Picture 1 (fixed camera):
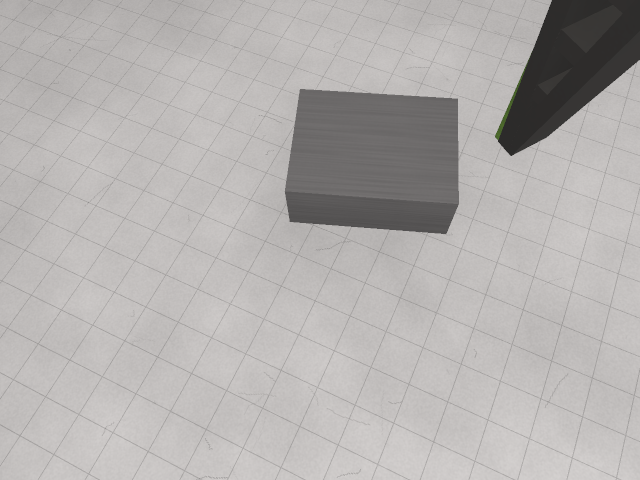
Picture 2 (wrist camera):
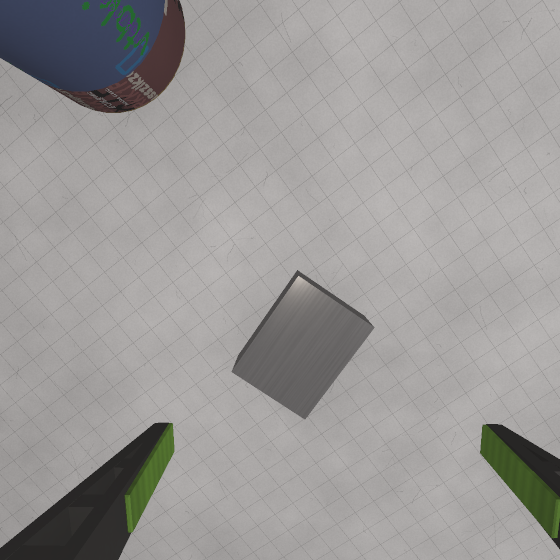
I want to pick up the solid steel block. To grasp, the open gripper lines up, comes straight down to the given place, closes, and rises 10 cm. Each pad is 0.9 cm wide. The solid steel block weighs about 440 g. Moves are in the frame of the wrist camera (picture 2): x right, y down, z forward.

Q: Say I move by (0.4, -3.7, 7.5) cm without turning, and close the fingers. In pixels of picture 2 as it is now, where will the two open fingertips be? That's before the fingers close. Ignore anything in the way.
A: (226, 297) and (400, 296)

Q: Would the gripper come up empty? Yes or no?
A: Yes
